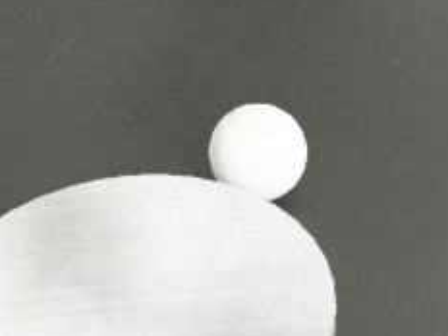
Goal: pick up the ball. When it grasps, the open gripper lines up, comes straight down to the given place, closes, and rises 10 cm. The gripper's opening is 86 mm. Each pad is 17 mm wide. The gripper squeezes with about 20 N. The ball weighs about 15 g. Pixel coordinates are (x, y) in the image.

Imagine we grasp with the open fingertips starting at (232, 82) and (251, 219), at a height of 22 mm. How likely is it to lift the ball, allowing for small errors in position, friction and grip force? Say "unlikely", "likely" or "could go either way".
could go either way
